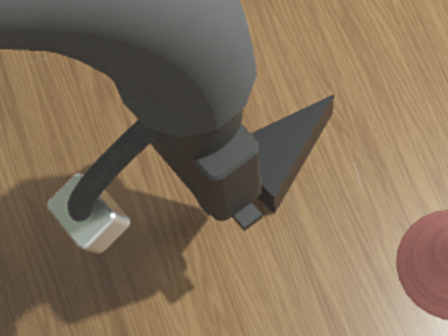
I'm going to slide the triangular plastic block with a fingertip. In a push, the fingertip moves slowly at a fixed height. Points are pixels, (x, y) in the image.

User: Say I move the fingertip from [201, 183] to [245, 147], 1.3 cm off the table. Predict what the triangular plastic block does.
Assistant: It slides, and turns clockwise by about 15° (seen from above).
